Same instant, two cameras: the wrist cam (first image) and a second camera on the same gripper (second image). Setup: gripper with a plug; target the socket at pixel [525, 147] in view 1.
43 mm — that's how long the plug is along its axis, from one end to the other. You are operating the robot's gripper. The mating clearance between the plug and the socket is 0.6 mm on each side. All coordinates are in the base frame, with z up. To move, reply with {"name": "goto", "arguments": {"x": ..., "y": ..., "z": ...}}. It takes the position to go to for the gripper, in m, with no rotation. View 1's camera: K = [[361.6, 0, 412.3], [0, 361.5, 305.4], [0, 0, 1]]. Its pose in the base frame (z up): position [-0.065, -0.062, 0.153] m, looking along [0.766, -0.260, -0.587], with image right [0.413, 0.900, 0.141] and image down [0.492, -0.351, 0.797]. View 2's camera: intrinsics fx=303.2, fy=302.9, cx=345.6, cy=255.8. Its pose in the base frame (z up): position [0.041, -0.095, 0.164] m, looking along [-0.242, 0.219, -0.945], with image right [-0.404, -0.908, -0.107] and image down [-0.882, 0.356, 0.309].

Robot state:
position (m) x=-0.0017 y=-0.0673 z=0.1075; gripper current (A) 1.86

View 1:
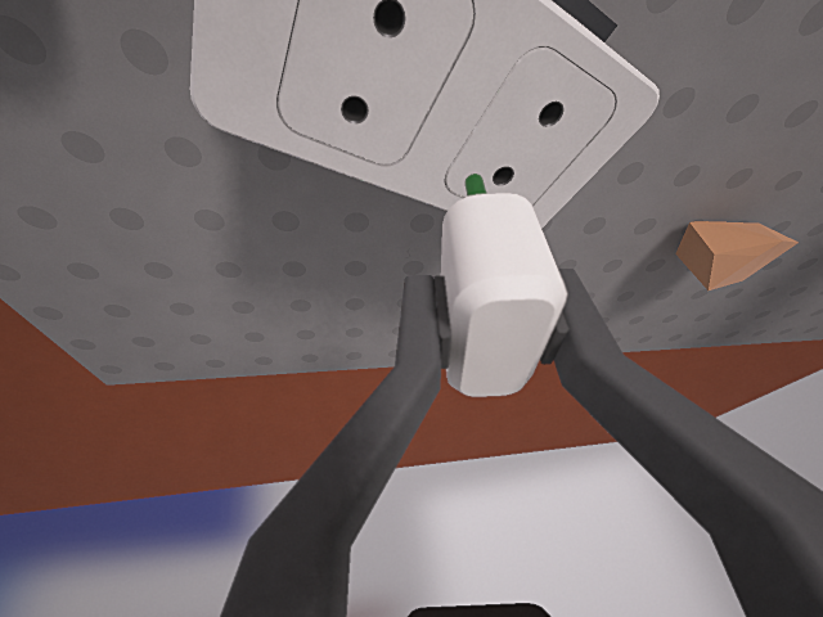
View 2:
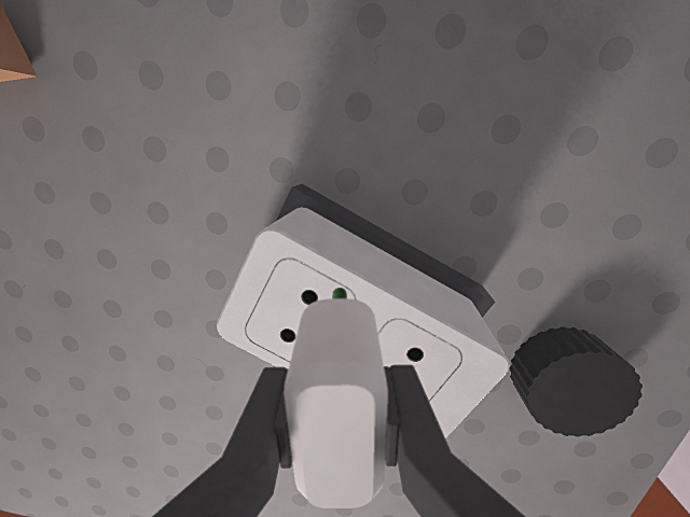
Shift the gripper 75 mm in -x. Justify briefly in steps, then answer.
Now at x=-0.0017 y=-0.0673 z=0.1075
Move by x=-0.0750 y=0.0000 z=0.0000
x: -0.0017 - 0.0750 = -0.0767
y: -0.0673 + 0.0000 = -0.0673
z: 0.1075 + 0.0000 = 0.1075
=> {"name": "goto", "arguments": {"x": -0.0767, "y": -0.0673, "z": 0.1075}}
